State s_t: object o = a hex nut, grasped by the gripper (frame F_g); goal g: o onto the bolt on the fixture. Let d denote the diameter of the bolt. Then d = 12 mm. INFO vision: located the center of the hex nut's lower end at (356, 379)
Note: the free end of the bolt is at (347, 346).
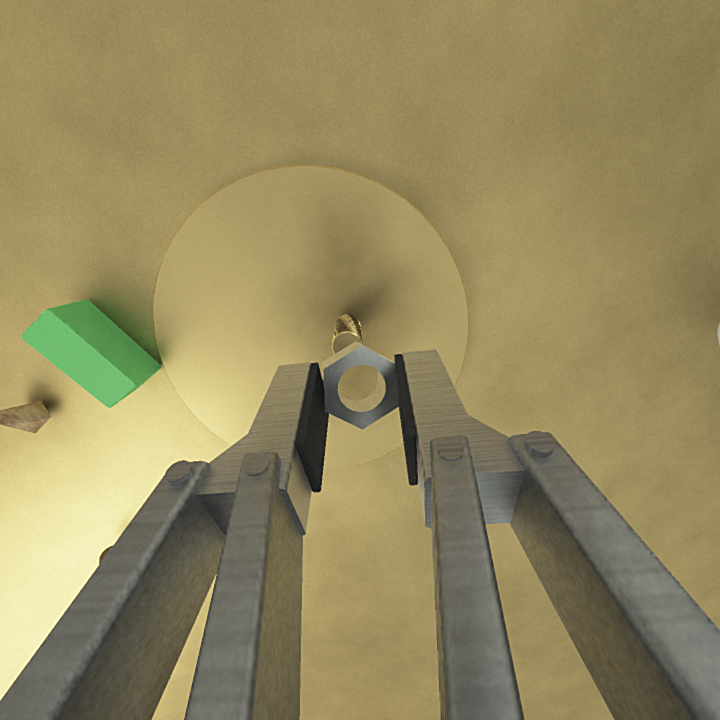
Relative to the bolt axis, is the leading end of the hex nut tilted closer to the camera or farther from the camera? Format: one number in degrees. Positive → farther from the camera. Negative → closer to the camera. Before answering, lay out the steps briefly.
Leading end at (356, 379)
10 mm back along its center line: (361, 388)
If it were straight, that would be at (357, 395)
The difference has a component of 6.5 px closer to the camera
At about 3.5 px/mm, that's 6.5 / 3.5 = 1.9 mm
Its rear end leans asin(1.9 / 10) = 11° that way, so its leading end points farther from the camera
Answer: 11
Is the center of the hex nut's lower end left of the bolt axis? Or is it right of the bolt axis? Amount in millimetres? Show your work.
Leading end at (356, 379), bolt at (347, 346)
Gap along the axis ≈ 31.3 mm
Pushed straight on, it lands at (354, 345)
Its miss has a component of 7.6 px right
Scale that way ≈ 2.67 px/mm
Offset = 7.6 / 2.67 = 2.8 mm
Answer: Right, 2.8 mm
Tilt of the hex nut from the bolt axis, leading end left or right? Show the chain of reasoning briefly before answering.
Leading end at (356, 379)
10 mm back along its center line: (361, 388)
If it were straight, that would be at (357, 395)
The difference has a component of 4.6 px right
At about 3.88 px/mm, that's 4.6 / 3.88 = 1.2 mm
Its rear end leans asin(1.2 / 10) = 7° that way, so its leading end points left
Answer: Left
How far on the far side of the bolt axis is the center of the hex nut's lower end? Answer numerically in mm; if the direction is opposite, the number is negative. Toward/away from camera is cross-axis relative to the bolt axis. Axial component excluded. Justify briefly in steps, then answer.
Leading end at (356, 379), bolt at (347, 346)
Gap along the axis ≈ 31.3 mm
Pushed straight on, it lands at (354, 345)
Its miss has a component of 1.2 px closer to the camera
Scale that way ≈ 2.53 px/mm
Offset = 1.2 / 2.53 = 0.5 mm
Answer: -0.5
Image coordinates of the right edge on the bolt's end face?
(362, 346)
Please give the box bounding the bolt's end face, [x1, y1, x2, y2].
[331, 331, 362, 360]
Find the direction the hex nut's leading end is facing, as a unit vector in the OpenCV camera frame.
[-0.15, -0.17, 0.97]
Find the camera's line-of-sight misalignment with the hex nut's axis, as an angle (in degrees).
15°
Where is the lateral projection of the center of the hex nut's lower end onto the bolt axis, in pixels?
(346, 381)
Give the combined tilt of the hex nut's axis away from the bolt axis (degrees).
13°
